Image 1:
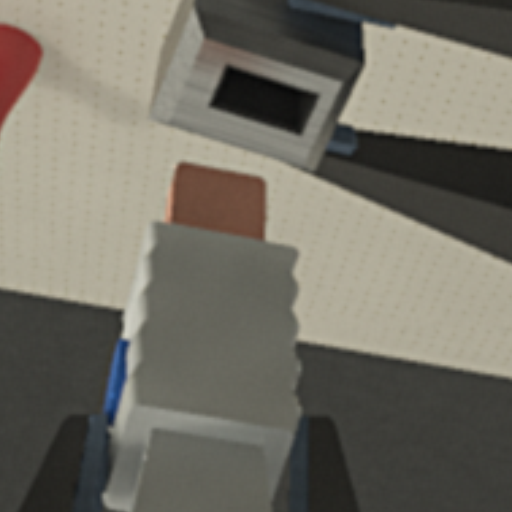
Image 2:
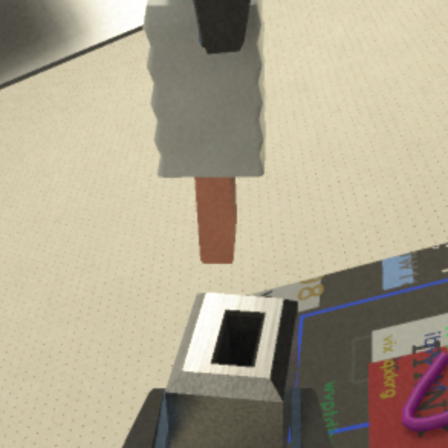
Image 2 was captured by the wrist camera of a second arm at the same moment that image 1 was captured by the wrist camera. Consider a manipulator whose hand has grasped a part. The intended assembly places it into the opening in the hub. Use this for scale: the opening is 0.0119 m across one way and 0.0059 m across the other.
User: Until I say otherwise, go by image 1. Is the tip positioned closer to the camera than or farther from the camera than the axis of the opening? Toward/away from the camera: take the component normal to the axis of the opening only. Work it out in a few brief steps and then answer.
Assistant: Image 1: tip at (217, 183), opening at (264, 100)
Image 2: tip at (219, 245), opening at (239, 337)
Let g be the gap along the axis, d the offset away from image 1's camera, and s the offset to the right in image 1
s ≈ -5.1 mm
In image 1 it looks 10.3 mm out along the axis: 0.56 g + 0.83 d + 0.02 s = 10.3
In image 2 it looks 14.6 mm out along the axis: 0.74 g - 0.06 d - 0.67 s = 14.6
Solving: g = 15.3 mm, d = 2.2 mm
Answer: Farther
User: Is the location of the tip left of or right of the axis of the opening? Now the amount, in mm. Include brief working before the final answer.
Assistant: Tip at (217, 183), opening at (264, 100)
Gap along the axis ≈ 15.3 mm
Pushed straight in, it lands at (224, 111)
Its miss has a component of 39.3 px left
Scale that way ≈ 7.64 px/mm
Offset = 39.3 / 7.64 = 5.1 mm
Answer: Left, 5.1 mm
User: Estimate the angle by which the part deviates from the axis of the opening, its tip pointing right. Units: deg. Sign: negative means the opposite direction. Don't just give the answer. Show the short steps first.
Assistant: Tip at (217, 183)
30 mm back along its center line: (204, 364)
If it were straight, that would be at (200, 363)
The difference has a component of 4.6 px right
At about 9.73 px/mm, that's 4.6 / 9.73 = 0.5 mm
Its back end leans asin(0.5 / 30) = 1° that way, so its tip points left
Answer: -1
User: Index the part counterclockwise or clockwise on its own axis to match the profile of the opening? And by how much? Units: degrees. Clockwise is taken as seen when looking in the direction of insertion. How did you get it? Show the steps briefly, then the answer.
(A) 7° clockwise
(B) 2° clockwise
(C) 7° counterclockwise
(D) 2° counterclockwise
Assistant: Across its tip, its midline runs from (178, 175) to (256, 190)
Matched to the opening, that would run from (179, 172) to (254, 194)
So it's rolled about 7° counterclockwise
Answer: A
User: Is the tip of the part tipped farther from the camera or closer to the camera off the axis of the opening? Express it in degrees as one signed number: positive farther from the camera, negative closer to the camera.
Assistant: 0
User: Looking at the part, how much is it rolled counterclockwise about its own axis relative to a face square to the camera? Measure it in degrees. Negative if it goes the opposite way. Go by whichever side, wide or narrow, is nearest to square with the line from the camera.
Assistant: -9
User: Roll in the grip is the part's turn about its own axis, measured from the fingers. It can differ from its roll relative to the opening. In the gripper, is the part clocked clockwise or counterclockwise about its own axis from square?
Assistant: Clockwise
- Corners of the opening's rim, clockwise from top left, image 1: (229, 68), (314, 96), (298, 131), (213, 104)
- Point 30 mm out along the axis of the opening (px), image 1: (256, 252)
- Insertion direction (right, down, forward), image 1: [0.00, -0.47, 0.88]
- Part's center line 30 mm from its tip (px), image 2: (210, 76)
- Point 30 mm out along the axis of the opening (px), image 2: (233, 183)
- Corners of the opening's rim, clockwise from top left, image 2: (227, 311), (261, 314), (251, 364), (214, 361)
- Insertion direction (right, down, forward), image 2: [0.00, 0.88, 0.48]
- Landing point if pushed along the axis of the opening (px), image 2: (223, 317)
